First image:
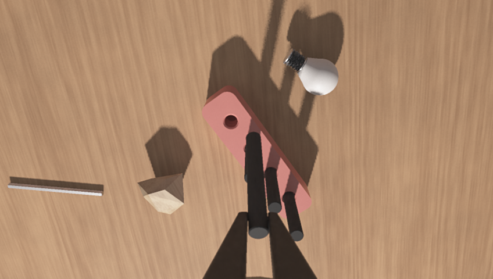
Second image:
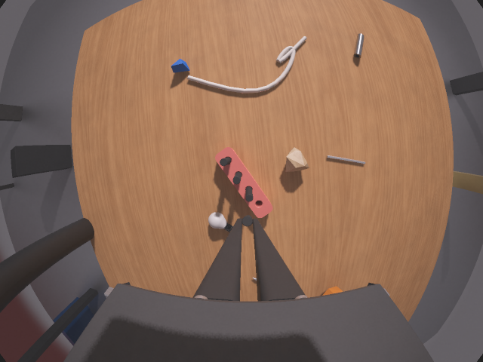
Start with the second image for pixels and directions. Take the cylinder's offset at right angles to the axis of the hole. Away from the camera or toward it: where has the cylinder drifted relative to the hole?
Away from it

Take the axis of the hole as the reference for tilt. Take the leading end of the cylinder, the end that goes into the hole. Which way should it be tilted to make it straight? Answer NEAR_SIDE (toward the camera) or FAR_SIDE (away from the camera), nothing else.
NEAR_SIDE

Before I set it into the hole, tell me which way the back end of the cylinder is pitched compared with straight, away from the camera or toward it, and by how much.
Toward the camera by 18°

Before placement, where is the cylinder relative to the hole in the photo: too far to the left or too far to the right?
It's too far to the left.

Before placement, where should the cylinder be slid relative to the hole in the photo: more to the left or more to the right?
It should be slid more to the right.
